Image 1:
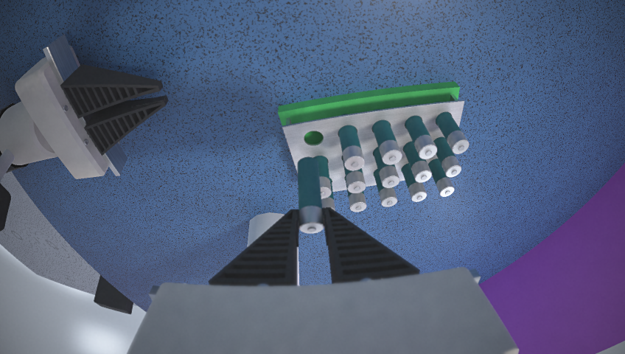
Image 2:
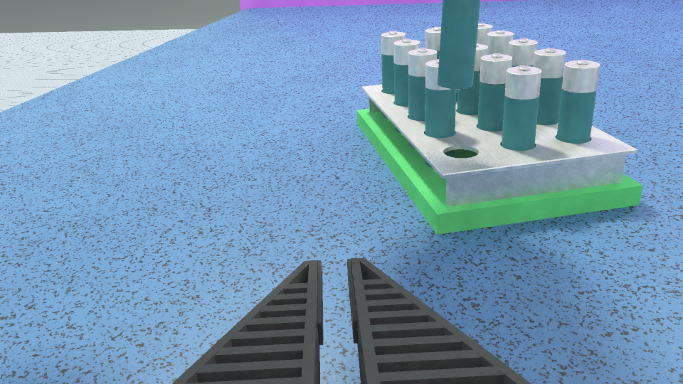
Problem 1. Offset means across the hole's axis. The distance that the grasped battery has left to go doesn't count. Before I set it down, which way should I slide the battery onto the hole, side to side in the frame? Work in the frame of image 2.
Right
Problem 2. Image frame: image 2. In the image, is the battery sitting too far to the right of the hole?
No
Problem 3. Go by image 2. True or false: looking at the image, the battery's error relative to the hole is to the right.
False
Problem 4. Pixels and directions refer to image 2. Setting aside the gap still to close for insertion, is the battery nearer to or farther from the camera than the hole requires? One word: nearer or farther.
nearer
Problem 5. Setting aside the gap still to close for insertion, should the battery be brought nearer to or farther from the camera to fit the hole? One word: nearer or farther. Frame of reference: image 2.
farther
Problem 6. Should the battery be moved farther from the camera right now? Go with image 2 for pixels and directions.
Yes
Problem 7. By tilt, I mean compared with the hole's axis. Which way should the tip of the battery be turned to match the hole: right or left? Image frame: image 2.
Right
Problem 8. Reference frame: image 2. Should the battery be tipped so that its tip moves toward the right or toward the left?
Its tip should move toward the right.
